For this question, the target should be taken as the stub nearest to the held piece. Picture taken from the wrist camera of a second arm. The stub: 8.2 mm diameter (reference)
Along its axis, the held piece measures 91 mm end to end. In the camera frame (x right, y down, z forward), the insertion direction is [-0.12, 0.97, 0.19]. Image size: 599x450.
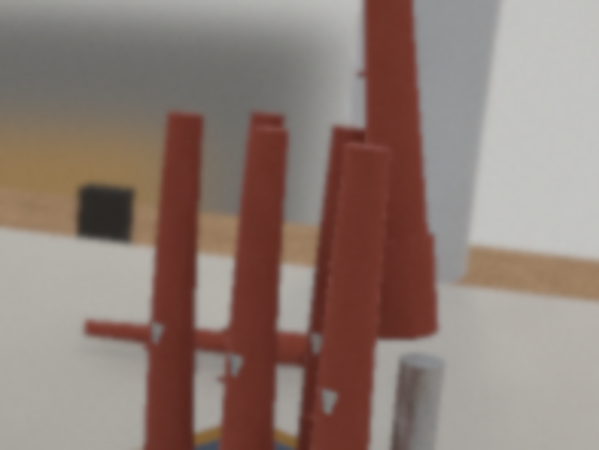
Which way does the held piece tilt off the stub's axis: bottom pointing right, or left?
right
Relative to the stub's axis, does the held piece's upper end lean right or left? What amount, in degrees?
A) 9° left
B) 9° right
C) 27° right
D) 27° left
A
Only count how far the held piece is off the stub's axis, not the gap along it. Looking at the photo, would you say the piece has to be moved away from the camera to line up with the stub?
No
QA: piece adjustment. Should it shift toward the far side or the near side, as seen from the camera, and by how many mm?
Near side, 3.2 mm
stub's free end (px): x=422, y=360
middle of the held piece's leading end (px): x=402, y=332
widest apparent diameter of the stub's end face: 46 px
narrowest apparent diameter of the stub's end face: 14 px
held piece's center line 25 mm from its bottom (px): x=395, y=193
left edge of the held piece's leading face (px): x=366, y=334
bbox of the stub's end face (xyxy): [398, 353, 445, 368]
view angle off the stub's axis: 72°
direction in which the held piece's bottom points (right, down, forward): [0.03, 0.99, 0.15]
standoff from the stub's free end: 3.8 mm
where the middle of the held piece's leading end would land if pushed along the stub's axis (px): x=400, y=352
